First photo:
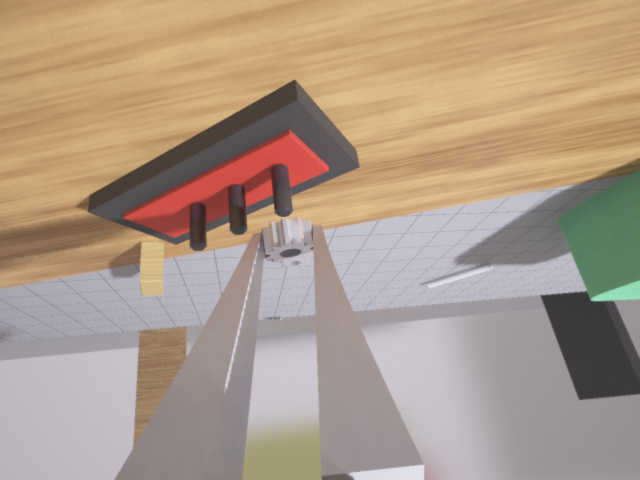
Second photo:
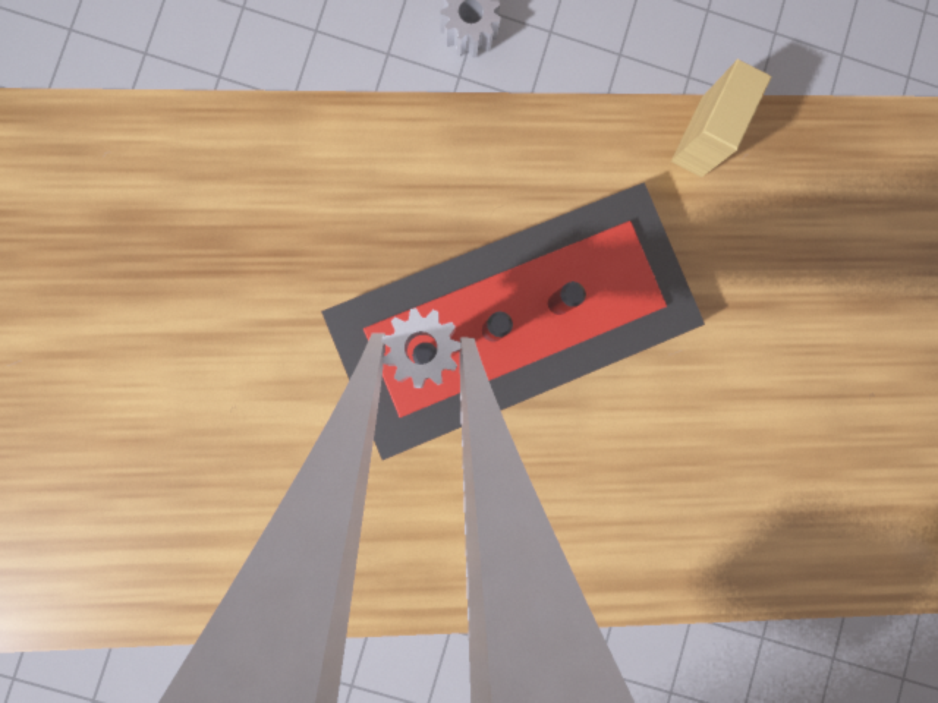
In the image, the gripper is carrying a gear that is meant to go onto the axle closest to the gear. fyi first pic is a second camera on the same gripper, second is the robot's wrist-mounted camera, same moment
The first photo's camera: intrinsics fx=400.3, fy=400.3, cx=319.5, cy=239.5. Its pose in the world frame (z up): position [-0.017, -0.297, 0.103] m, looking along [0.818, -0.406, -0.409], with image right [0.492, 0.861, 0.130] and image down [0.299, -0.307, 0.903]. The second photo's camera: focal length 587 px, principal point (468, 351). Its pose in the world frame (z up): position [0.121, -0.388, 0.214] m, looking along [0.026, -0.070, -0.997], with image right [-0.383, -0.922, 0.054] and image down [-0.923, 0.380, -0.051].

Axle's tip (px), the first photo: (284, 213)
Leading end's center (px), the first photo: (287, 229)
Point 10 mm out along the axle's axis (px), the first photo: (286, 232)
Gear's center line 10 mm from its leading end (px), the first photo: (289, 247)
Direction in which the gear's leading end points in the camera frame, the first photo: [-0.17, -0.90, 0.39]
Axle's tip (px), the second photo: (425, 354)
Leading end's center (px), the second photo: (423, 350)
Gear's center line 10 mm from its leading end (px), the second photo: (421, 348)
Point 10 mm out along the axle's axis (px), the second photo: (424, 353)
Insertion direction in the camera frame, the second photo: [-0.05, 0.05, 1.00]
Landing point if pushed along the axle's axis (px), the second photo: (423, 351)
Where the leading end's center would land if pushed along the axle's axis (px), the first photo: (285, 214)
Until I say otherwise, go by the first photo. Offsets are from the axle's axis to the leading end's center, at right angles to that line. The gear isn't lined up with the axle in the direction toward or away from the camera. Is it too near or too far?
Too far
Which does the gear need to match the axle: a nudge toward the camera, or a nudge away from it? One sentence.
It needs a nudge toward the camera.
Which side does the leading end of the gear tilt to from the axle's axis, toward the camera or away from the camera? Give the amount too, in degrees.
Toward, 1°
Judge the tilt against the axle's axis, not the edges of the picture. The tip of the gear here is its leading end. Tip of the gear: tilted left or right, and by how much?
Left by 2°
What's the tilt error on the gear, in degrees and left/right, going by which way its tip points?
2° left
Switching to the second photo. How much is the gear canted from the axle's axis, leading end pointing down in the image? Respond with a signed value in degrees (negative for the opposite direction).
1
